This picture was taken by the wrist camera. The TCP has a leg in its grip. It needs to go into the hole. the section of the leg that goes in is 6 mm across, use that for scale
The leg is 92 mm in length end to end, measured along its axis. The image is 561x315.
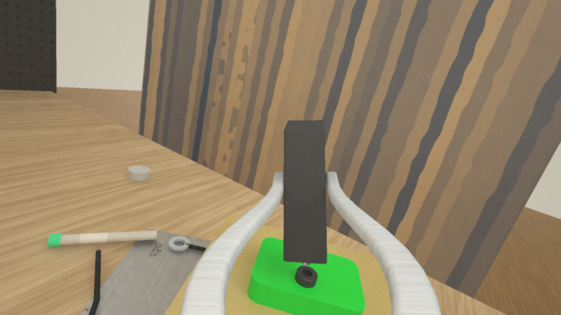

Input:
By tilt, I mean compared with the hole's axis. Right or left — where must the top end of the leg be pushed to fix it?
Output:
It must be pushed to the right.
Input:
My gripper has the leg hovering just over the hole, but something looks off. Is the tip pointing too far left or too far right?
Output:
Too far right.
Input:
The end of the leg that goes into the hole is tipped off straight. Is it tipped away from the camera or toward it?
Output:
away
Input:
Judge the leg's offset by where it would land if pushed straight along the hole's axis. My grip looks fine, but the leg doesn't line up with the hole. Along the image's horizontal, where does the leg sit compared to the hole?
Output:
To the left of it.
